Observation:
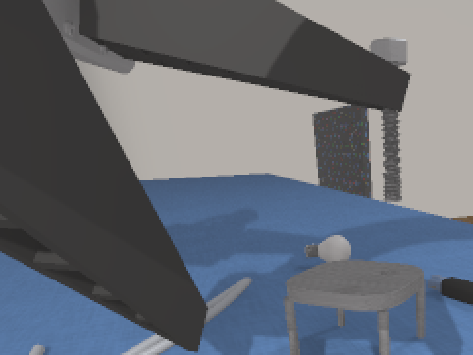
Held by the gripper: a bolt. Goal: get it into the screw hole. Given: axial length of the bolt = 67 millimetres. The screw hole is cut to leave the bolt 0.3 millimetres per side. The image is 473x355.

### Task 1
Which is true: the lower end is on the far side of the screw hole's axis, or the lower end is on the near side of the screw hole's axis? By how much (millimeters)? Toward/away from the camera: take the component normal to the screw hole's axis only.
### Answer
Hard to tell from this view: somewhere between 11.0 mm to the near side and 5.0 mm to the far side. I'd look again from closer, or from another side.
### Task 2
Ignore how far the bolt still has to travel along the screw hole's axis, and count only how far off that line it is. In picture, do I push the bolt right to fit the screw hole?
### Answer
No
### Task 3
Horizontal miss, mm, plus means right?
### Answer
2.8 mm
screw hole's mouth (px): (389, 272)
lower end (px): (392, 201)
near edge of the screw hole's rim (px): (389, 275)
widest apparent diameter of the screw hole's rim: 20 px
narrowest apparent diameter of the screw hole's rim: 5 px
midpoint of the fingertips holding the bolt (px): (402, 94)
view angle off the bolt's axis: 83°
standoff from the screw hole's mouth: 36.5 mm
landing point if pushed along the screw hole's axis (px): (395, 272)
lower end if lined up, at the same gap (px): (387, 200)
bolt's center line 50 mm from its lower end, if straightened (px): (389, 85)
